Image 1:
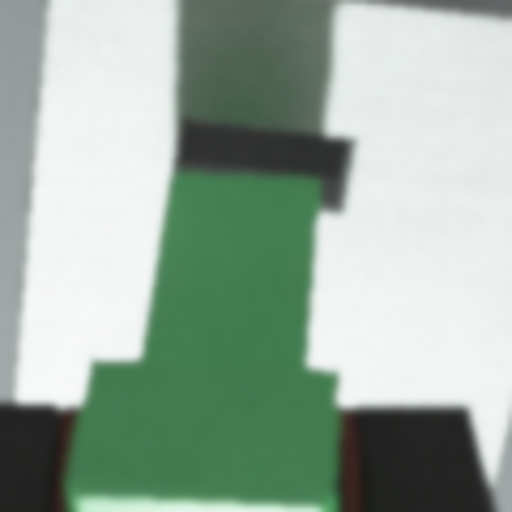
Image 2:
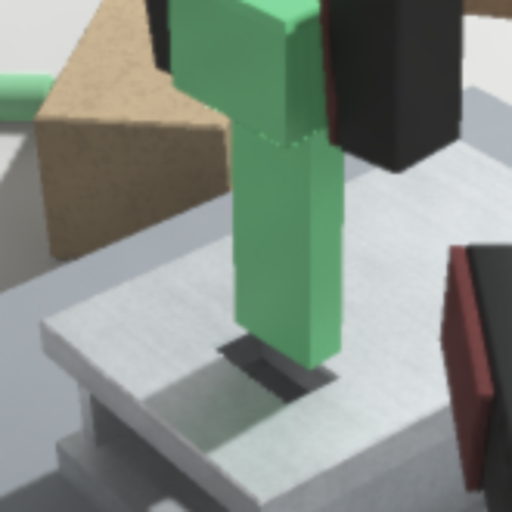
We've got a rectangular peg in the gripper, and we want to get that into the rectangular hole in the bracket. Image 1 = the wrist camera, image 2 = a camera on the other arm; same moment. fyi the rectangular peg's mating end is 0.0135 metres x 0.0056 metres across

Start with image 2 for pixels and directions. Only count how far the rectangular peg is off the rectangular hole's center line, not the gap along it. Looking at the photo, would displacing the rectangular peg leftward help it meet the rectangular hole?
Yes

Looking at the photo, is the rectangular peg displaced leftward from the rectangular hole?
No

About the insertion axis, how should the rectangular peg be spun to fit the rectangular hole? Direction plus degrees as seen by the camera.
CW 6°

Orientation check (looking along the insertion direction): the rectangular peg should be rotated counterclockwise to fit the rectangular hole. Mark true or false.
False

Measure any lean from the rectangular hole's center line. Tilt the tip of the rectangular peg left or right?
Right

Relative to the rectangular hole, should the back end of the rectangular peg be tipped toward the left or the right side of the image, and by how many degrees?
Toward the left side, 3 degrees

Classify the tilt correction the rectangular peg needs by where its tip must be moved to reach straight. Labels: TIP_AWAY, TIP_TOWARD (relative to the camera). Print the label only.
TIP_TOWARD

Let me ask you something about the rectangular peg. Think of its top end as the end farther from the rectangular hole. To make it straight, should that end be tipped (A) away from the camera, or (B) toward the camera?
A

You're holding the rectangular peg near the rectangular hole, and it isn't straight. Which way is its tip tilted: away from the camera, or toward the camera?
away
